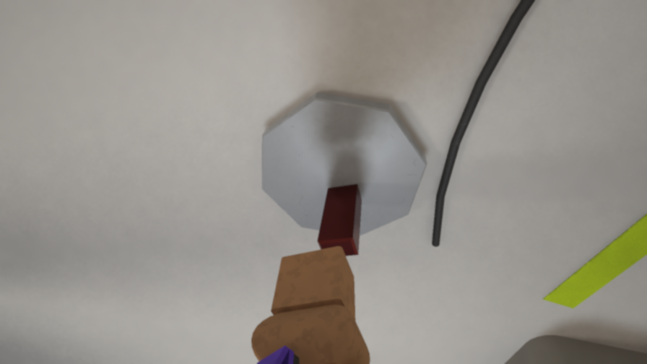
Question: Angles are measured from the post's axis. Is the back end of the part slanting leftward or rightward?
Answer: It slants rightward.

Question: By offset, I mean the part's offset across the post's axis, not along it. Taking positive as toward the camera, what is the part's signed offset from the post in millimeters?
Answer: +5.2 mm

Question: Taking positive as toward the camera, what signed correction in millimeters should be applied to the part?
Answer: -5.2 mm

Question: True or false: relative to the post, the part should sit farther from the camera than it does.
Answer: True

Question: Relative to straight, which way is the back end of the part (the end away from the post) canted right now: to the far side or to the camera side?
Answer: Camera side

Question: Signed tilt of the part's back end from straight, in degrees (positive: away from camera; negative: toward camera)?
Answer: -2°

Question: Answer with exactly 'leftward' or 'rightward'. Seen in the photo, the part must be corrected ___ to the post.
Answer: rightward

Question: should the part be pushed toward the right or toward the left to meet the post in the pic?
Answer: toward the right

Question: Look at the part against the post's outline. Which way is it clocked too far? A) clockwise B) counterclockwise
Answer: B
